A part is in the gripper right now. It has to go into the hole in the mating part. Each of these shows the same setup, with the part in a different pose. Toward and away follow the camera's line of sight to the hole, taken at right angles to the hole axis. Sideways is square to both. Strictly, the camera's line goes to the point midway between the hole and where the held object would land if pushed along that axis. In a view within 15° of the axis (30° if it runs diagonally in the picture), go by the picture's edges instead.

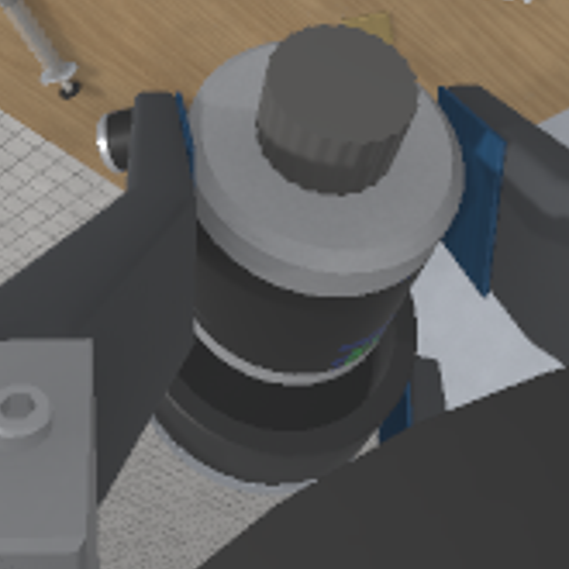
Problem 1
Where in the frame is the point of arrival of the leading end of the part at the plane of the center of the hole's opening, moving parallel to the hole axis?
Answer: [271, 299]

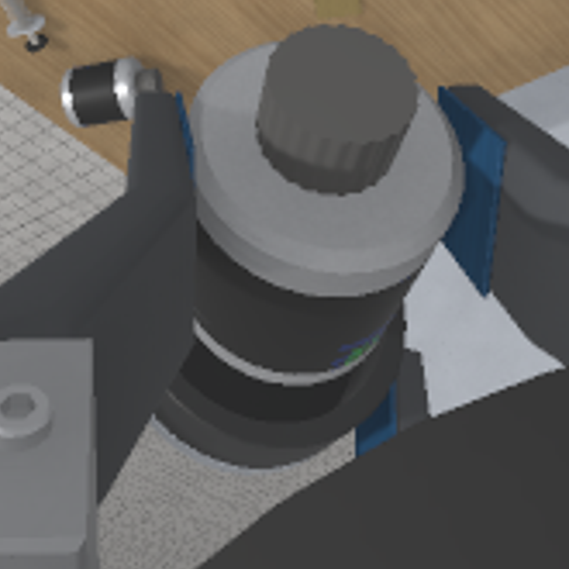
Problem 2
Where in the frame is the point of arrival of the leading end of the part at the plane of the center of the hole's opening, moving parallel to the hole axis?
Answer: [266, 295]

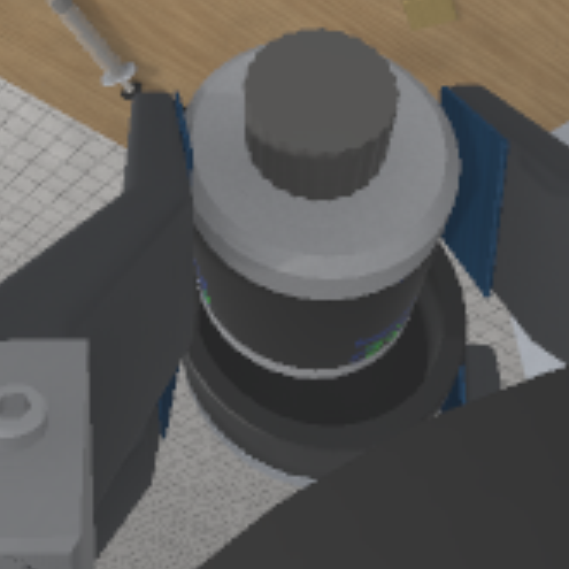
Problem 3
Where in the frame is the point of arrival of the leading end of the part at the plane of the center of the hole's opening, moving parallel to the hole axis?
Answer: [300, 289]

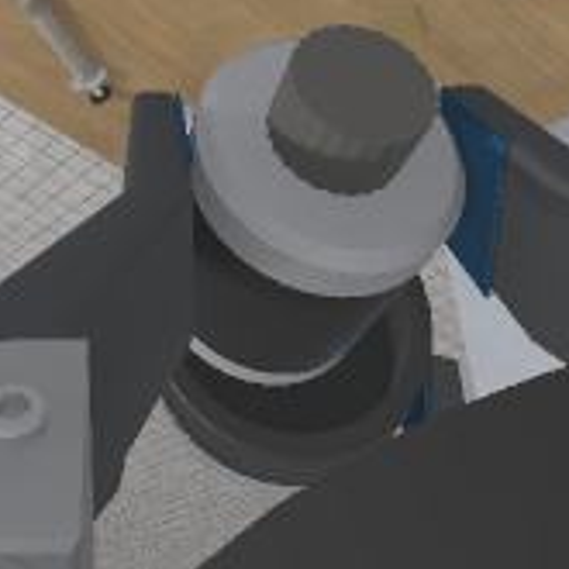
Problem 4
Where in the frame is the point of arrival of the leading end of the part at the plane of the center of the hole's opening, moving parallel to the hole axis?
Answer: [251, 305]

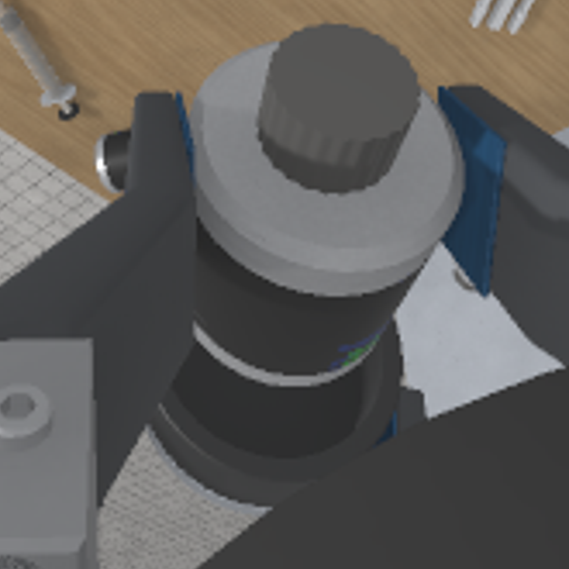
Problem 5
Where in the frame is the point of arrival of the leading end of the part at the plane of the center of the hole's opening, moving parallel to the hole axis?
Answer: [257, 336]

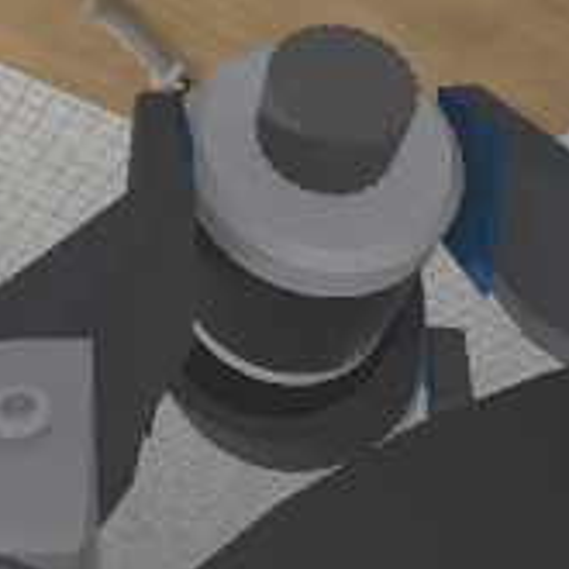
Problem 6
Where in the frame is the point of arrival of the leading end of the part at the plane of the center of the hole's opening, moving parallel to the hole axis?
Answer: [282, 289]

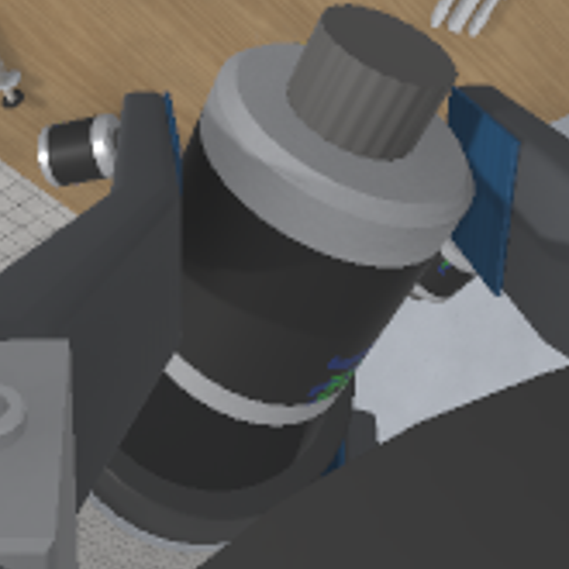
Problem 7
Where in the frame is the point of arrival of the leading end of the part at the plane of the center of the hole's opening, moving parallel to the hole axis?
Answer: [223, 346]
